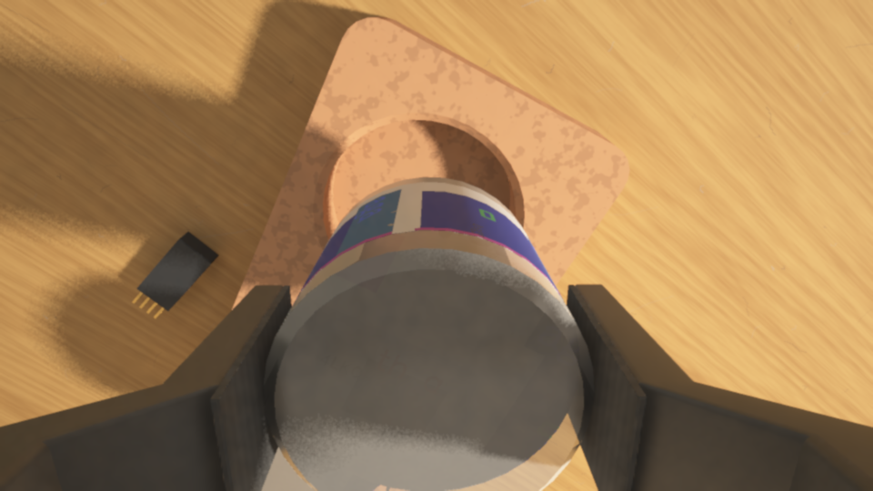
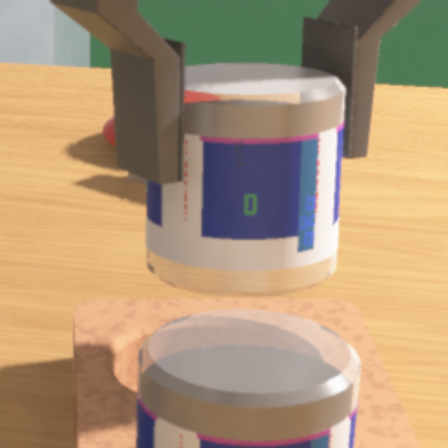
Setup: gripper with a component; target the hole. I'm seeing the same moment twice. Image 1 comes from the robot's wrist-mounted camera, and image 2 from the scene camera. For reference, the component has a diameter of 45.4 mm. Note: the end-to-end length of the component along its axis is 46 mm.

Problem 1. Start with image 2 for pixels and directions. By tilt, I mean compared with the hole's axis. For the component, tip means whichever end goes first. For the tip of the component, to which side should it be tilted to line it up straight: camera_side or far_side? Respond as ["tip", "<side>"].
["tip", "far_side"]

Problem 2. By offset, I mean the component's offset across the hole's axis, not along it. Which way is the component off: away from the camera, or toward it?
toward

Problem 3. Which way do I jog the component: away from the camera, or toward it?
away

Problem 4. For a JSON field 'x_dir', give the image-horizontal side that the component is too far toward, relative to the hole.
right

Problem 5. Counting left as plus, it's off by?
-5 mm

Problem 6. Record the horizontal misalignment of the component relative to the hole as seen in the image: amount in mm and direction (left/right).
5 mm right
